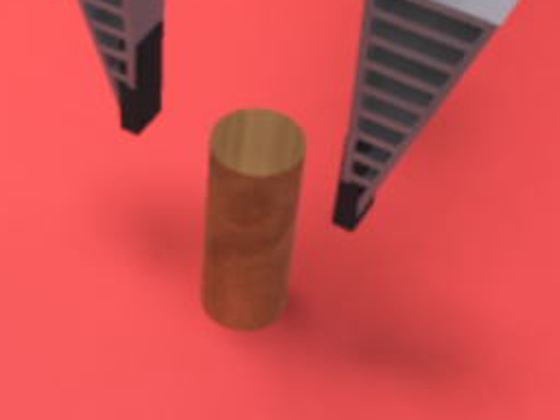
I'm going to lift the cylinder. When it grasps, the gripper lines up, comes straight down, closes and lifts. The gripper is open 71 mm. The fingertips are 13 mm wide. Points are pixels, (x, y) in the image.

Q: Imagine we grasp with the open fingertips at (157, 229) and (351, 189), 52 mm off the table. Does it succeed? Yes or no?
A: Yes
